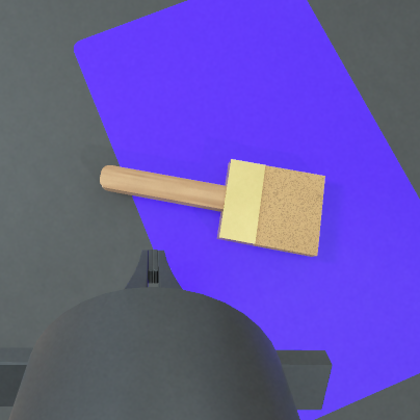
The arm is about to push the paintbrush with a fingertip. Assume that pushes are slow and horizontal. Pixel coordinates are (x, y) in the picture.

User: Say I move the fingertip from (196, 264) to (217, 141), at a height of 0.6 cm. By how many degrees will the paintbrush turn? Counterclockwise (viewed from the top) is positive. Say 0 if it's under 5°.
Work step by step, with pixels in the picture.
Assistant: In the picture, it goes mostly up.
The center of mass is at (233, 200).
The push's line passes left of the center of mass.
Pushing up, left of the center of mass, turns it clockwise.
Answer: -41
